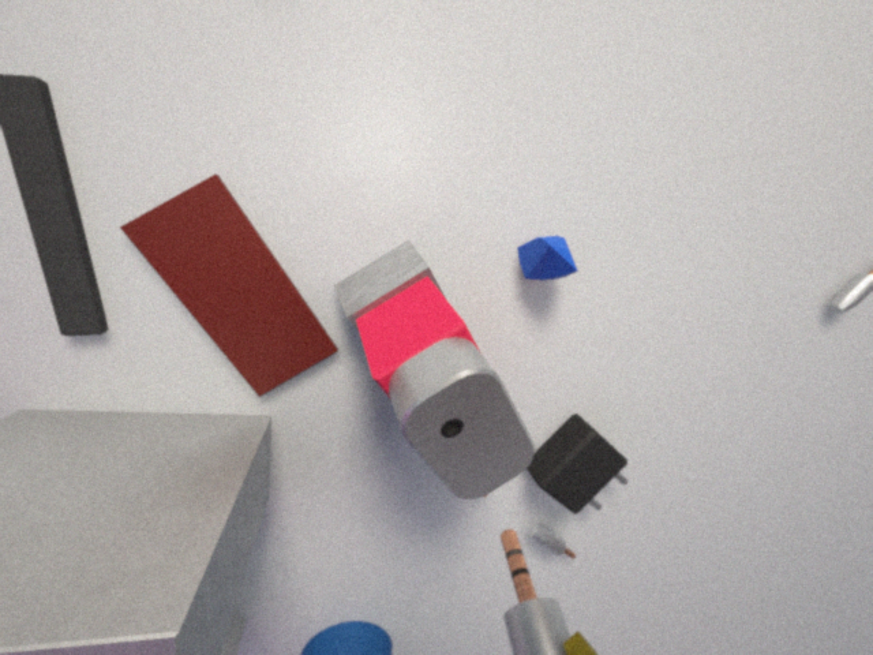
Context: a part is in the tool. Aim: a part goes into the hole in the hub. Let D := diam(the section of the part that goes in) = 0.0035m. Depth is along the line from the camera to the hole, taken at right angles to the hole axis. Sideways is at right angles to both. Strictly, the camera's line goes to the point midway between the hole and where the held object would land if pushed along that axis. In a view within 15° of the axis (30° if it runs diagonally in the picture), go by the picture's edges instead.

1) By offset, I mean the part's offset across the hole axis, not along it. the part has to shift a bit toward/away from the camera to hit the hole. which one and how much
toward, 3.1 mm
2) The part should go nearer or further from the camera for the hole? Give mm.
Nearer, 3.1 mm.
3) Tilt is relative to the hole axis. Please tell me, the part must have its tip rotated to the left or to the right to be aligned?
To the left.
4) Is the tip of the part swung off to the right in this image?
Yes.
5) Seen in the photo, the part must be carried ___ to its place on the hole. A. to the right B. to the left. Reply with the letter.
B
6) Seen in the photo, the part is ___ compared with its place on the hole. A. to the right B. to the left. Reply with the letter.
A
